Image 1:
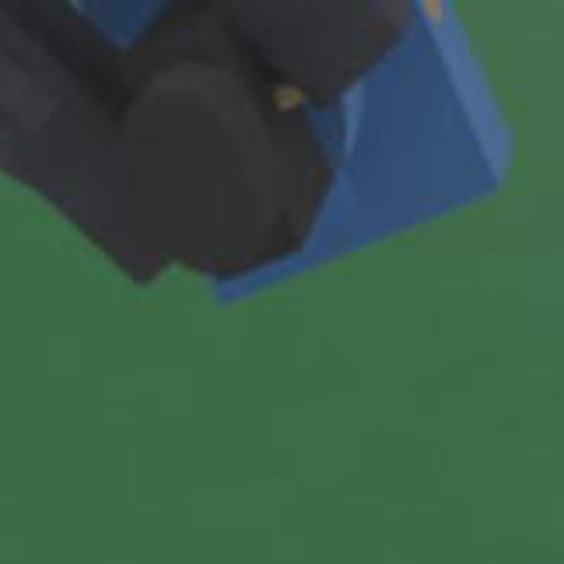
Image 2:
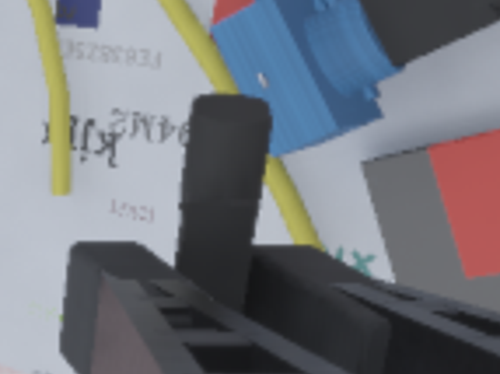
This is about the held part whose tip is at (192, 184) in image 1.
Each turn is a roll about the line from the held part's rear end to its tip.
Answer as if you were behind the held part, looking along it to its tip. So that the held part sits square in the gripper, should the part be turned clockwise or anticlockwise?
clockwise
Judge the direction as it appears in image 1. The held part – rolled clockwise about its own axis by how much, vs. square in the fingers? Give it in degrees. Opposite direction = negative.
21
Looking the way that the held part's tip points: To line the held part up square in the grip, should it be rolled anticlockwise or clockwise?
clockwise
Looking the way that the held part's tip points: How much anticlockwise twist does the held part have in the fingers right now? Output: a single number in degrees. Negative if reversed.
21
